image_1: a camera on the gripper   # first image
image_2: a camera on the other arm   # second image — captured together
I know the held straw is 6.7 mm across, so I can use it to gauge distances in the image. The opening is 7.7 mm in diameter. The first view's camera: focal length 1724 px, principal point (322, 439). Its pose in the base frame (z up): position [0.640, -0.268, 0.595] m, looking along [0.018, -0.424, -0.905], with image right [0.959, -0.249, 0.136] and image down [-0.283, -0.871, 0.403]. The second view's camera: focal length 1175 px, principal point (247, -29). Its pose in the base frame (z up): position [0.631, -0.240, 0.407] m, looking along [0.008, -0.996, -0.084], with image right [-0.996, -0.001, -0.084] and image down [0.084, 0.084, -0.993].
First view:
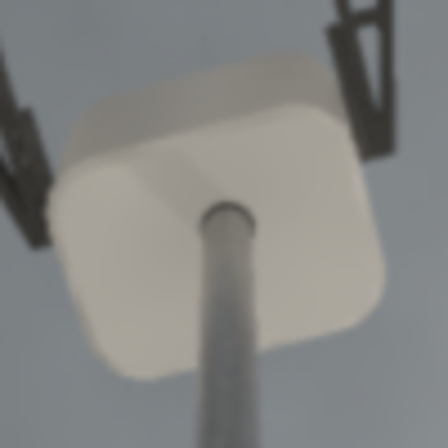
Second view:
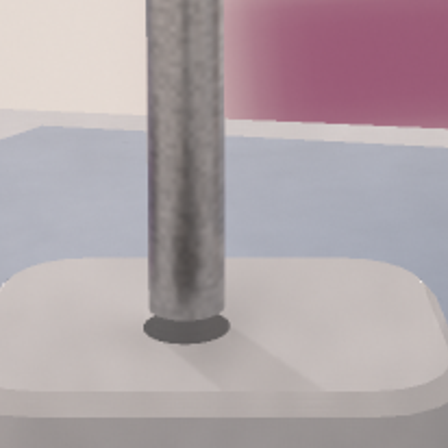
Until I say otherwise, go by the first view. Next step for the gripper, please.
It's lined up and straight, so slide it straight in.
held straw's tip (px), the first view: (227, 232)
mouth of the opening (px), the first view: (227, 228)
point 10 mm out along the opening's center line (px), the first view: (227, 251)
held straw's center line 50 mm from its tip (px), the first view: (228, 370)
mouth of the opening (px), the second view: (186, 326)
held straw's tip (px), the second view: (186, 305)
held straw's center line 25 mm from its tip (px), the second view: (185, 25)
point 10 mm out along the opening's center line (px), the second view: (186, 216)
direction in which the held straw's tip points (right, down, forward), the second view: [0.00, 1.00, 0.10]
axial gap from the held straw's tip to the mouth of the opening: 1.9 mm
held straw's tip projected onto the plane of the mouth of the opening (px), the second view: (186, 326)
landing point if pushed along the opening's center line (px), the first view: (227, 228)
